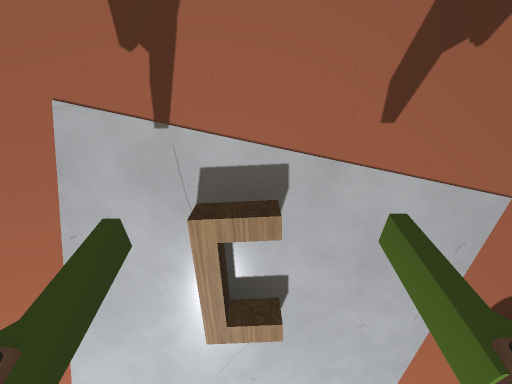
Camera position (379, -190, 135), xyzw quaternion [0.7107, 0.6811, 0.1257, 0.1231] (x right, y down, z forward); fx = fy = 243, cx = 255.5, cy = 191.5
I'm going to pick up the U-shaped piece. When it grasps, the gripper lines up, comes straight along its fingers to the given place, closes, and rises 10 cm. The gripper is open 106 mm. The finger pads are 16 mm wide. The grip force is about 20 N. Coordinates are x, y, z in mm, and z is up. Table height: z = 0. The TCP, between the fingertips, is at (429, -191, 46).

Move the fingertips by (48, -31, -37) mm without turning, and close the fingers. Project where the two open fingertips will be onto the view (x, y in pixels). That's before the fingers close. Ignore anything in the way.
(123, 272) and (293, 268)

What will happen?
It's held firmly, and lifts cleanly.
